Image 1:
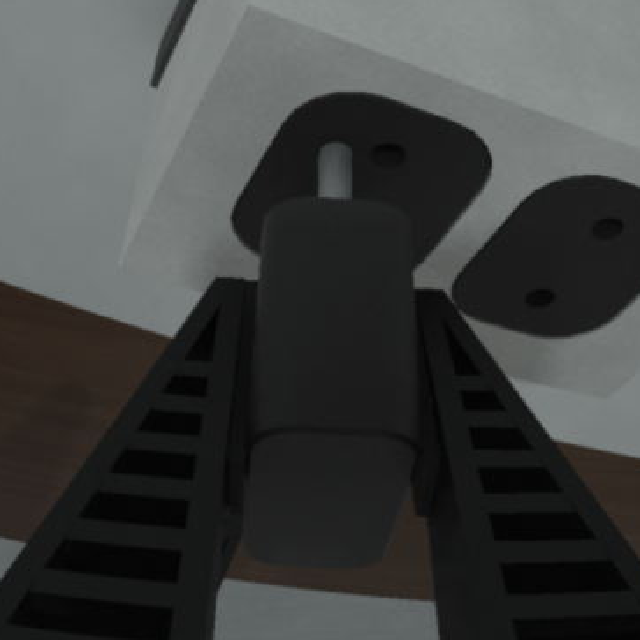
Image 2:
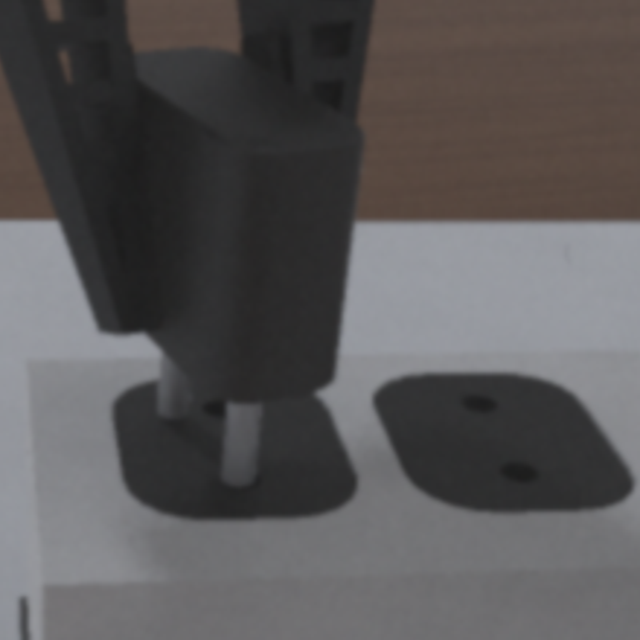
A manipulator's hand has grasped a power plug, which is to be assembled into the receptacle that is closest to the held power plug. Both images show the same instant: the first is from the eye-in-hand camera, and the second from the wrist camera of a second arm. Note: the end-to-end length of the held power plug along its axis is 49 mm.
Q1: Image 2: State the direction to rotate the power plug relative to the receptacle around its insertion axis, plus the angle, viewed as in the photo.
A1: clockwise, 20°
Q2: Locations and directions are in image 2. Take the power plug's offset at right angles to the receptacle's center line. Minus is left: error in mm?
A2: -3.5 mm
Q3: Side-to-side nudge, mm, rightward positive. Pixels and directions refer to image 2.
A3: 3.5 mm
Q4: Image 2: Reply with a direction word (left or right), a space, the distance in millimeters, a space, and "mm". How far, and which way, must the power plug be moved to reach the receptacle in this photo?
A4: right 3.5 mm
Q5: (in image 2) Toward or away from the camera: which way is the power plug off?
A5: Toward the camera
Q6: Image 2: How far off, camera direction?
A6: 1.9 mm too close to the camera.
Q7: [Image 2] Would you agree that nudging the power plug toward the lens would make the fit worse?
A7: Yes
